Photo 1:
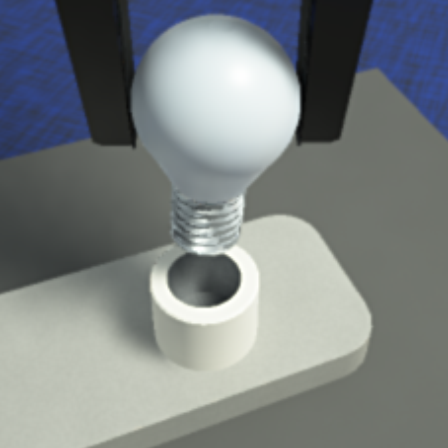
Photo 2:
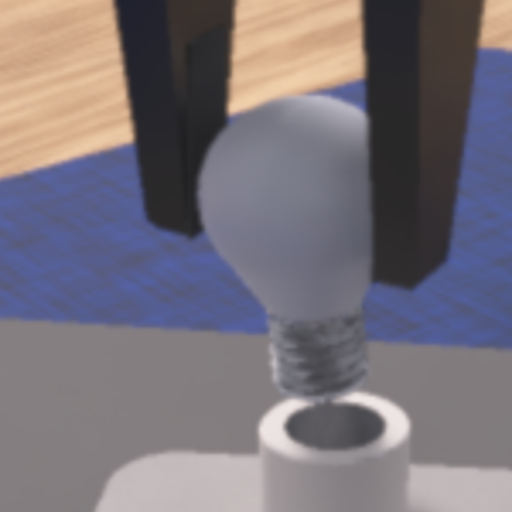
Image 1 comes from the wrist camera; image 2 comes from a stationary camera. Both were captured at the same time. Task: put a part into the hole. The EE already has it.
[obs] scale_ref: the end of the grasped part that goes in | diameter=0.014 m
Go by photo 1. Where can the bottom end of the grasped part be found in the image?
(205,232)
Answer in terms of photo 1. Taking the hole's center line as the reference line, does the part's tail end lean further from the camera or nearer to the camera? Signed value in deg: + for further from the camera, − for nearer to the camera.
3
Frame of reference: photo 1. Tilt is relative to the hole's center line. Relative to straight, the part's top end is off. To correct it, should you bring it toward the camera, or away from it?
toward
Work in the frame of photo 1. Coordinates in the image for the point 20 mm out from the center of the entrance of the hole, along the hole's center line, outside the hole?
(202,206)
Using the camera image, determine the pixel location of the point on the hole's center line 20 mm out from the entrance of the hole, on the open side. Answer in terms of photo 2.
(337,309)
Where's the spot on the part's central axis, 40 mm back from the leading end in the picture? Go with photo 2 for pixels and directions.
(298,139)
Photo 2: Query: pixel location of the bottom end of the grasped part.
(322,380)
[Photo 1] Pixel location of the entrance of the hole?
(204,277)
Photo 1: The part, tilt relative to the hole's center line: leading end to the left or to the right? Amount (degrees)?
Left, 4 degrees
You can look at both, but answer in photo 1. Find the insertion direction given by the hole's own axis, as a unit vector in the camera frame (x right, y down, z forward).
[0.01, 0.76, 0.65]
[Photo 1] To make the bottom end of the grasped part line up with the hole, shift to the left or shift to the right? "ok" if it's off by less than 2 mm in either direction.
ok
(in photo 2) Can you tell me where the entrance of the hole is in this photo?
(335,425)
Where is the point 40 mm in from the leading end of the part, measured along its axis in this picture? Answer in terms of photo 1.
(219,55)
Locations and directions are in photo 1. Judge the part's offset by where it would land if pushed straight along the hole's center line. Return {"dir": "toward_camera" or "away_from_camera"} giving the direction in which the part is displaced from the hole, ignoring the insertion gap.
{"dir": "away_from_camera"}
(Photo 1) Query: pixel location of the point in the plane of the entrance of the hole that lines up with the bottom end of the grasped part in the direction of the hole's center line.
(206,264)
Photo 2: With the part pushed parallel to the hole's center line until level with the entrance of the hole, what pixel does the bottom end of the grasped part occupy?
(321,435)
